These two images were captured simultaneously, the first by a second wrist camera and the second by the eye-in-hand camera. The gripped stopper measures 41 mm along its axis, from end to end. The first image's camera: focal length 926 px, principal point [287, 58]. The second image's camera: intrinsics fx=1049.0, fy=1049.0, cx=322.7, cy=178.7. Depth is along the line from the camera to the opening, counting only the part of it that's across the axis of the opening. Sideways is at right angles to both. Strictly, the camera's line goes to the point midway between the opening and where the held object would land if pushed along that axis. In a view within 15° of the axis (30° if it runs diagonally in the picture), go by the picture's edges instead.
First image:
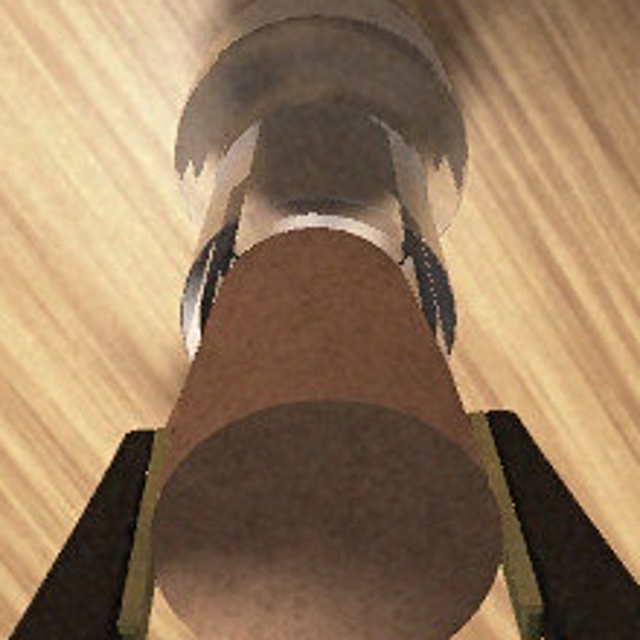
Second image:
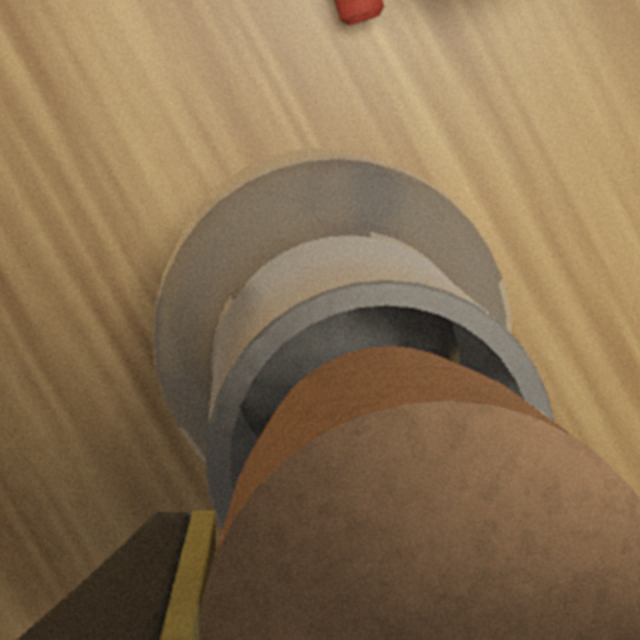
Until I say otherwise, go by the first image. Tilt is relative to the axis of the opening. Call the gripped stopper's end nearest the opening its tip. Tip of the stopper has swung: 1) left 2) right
1
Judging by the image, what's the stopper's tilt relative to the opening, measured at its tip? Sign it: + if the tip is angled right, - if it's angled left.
-2°
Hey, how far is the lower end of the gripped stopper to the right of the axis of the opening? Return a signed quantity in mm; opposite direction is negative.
-0.4
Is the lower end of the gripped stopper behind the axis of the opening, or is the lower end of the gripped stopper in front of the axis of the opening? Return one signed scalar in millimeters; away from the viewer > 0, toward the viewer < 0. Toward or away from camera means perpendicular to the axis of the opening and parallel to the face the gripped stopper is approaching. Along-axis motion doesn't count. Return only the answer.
-1.7
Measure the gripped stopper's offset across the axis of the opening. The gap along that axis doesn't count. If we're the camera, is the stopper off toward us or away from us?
toward us
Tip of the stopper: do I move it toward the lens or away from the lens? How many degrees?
Away from the lens, 2°
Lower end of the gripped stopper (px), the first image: [314, 317]
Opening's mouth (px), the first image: [317, 323]
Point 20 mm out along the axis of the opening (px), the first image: [315, 410]
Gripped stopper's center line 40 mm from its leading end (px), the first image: [325, 539]
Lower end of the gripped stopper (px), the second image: [387, 474]
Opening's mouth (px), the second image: [383, 456]
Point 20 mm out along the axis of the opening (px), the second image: [412, 526]
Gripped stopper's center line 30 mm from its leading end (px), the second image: [423, 583]
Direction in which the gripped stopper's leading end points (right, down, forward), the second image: [-0.04, -0.02, 1.00]
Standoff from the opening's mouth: 1.0 mm
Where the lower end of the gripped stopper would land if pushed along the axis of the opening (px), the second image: [386, 471]
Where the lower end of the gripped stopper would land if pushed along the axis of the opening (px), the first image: [314, 313]
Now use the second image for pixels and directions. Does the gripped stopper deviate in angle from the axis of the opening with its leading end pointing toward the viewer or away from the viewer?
Away
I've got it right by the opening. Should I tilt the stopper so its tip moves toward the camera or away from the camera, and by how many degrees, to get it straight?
Tip toward the camera, 3°
